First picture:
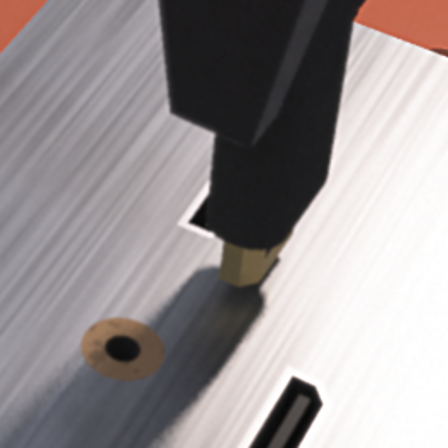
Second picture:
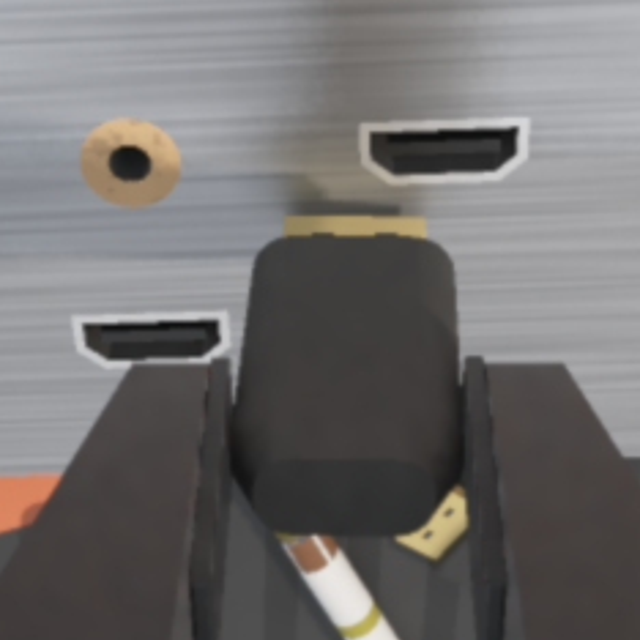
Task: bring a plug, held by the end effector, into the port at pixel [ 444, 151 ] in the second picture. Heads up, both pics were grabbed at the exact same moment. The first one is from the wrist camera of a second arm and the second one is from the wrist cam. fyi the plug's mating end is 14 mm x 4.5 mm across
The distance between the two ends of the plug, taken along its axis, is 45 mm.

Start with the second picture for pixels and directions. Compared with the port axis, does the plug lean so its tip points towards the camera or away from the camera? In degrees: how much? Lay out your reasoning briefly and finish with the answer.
If it were straight, the plug would be seen about 32° from end-on
It's seen about 28° from end-on
Its tail end leans 32 - 28 = 4° towards the camera, so its tip points away from the camera
=> 4° away
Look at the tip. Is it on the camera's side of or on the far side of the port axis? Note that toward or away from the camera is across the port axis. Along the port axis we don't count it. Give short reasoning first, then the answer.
The second picture: tip at [355, 235], port at [444, 151]
The first picture: tip at [260, 252], port at [228, 197]
Let g be the gap along the axis, d the offset away from the second picture's camera, and s the offset to the right in the second picture
s ≈ -9.2 mm
In the second picture it looks 7.4 mm out along the axis: 0.5 g + 0.87 d + 0.04 s = 7.4
In the first picture it looks -5.9 mm out along the axis: 0.73 g - 0.17 d + 0.66 s = -5.9
Solving: g = 2.0 mm, d = 7.8 mm
=> Far side
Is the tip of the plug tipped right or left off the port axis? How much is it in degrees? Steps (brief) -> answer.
Tip at [355, 235]
30 mm back along its center line: [348, 398]
If it were straight, that would be at [356, 419]
The difference has a component of 7.0 px left
At about 11.54 px/mm, that's 7.0 / 11.54 = 0.6 mm
Its tail end leans asin(0.6 / 30) = 1° that way, so its tip points right
=> 1° right
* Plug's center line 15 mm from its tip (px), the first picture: [272, 163]
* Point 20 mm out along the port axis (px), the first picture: [255, 79]
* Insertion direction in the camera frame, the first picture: [-0.06, 0.68, 0.73]
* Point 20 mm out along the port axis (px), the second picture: [454, 262]
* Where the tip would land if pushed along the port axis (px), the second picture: [355, 224]
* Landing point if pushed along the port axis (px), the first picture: [257, 264]
